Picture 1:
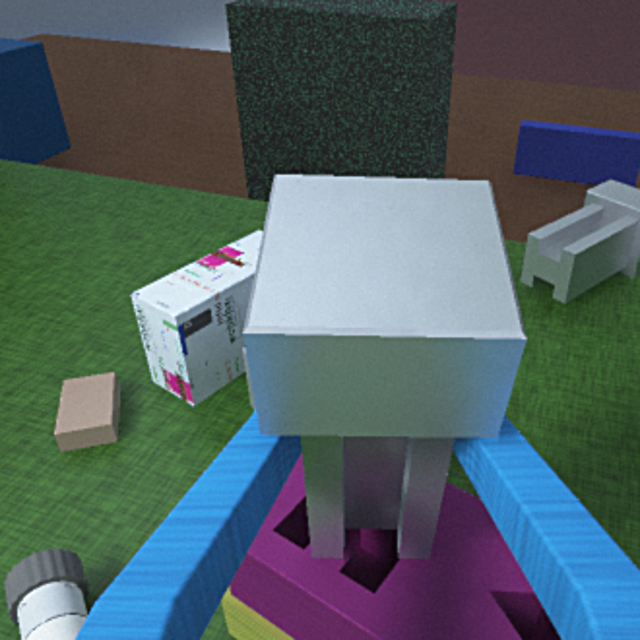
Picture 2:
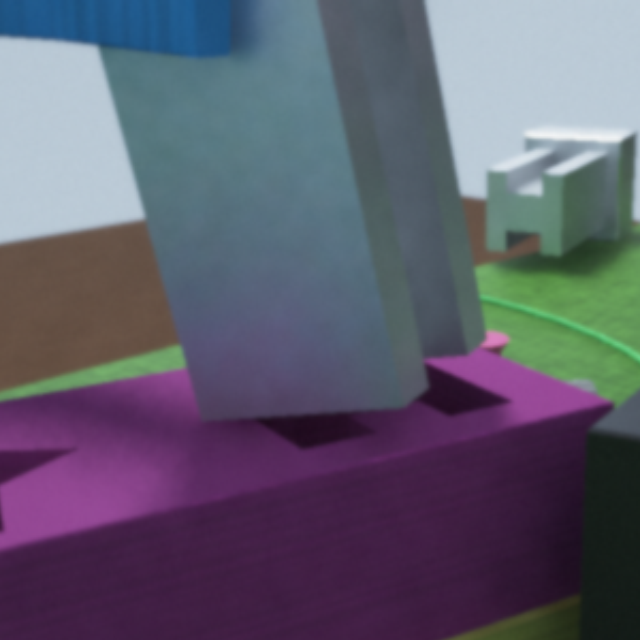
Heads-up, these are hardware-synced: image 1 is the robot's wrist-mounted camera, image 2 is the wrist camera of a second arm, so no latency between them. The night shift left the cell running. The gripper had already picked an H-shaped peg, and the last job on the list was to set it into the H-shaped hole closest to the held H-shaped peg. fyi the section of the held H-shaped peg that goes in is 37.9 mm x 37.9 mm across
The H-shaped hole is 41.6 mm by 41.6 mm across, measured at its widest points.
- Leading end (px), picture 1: (371, 504)
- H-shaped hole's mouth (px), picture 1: (358, 516)
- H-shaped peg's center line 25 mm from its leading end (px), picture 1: (373, 465)
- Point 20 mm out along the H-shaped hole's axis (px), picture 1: (358, 477)
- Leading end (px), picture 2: (350, 378)
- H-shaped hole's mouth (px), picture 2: (352, 392)
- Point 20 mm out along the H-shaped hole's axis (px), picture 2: (347, 282)
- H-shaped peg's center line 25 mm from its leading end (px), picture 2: (318, 236)
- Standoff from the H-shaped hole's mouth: 4.0 mm
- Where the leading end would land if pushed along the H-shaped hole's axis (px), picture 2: (351, 400)
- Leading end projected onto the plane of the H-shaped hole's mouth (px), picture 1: (371, 512)

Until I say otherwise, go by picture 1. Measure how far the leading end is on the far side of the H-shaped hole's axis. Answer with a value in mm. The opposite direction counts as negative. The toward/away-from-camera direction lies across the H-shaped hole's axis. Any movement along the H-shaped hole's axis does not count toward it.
+1.8

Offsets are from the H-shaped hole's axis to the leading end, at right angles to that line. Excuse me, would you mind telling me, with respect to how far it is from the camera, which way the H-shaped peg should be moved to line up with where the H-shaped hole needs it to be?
Nearer the camera

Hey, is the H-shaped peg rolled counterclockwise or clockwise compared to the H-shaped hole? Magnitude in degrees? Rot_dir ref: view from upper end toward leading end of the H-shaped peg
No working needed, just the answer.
35° counterclockwise

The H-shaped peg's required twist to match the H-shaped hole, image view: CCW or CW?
CW

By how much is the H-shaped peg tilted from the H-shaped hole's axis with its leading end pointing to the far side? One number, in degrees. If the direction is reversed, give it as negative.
+11

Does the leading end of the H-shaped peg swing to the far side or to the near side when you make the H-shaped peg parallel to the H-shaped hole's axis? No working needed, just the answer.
Near side

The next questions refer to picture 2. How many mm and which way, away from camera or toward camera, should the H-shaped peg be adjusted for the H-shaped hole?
4.6 mm away from the camera.

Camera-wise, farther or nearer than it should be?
Nearer

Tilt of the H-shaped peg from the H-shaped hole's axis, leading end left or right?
Right
